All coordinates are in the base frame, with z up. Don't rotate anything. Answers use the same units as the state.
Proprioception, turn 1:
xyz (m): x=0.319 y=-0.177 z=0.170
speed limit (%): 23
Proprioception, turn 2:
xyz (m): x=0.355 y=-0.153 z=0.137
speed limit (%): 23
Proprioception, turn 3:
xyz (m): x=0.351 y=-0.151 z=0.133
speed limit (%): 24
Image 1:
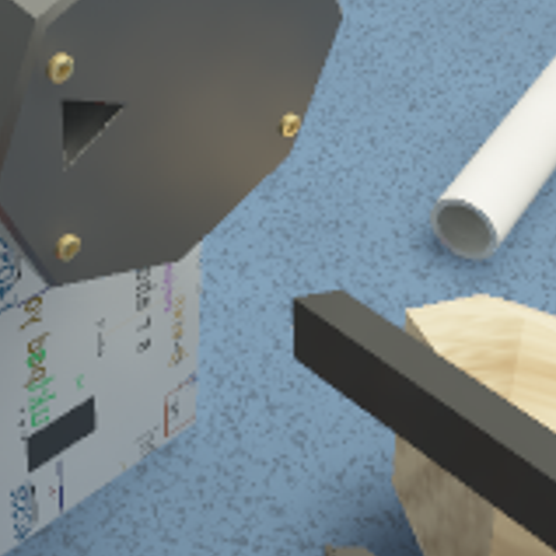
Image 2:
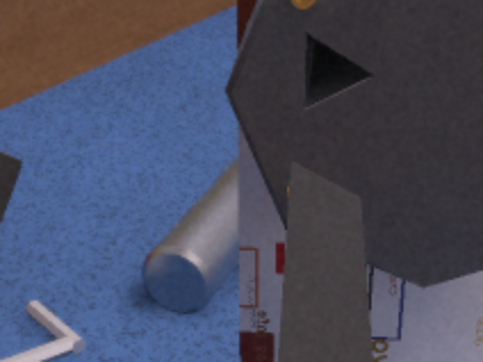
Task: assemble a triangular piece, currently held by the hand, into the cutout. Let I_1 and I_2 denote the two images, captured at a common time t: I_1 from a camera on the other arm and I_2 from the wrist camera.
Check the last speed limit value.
24%
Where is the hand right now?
x=0.351 y=-0.151 z=0.133
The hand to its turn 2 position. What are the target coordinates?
x=0.355 y=-0.153 z=0.137
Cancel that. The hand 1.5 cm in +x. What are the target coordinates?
x=0.366 y=-0.151 z=0.133
